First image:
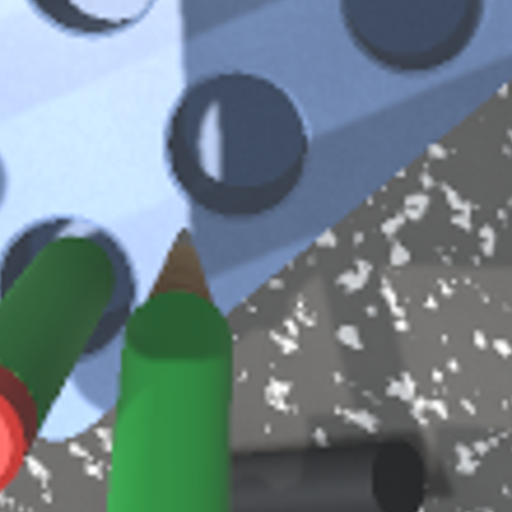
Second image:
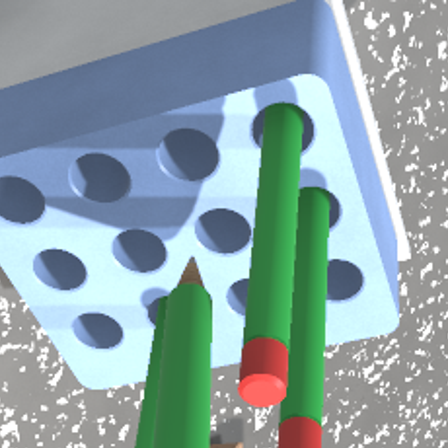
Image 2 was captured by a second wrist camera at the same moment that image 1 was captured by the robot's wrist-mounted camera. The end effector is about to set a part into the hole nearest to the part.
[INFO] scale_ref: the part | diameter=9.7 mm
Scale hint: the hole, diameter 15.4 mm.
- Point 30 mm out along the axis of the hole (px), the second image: [176, 234]
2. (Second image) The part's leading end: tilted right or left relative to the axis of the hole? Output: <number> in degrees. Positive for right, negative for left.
-2
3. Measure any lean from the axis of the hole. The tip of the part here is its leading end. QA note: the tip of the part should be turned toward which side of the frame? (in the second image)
Right
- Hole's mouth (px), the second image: [188, 156]
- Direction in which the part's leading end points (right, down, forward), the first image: [-0.02, -0.63, 0.78]
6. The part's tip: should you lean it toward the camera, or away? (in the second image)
toward
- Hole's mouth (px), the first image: [237, 146]
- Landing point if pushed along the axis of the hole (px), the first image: [203, 187]
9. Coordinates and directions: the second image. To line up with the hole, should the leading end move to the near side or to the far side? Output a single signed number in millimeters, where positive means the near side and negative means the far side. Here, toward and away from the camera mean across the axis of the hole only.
-3.7
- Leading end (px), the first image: [184, 232]
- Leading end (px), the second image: [192, 257]
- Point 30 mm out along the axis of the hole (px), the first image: [227, 173]
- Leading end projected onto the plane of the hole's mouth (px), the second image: [208, 147]
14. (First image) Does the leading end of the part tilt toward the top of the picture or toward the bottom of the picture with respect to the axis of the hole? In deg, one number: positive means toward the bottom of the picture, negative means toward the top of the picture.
-17
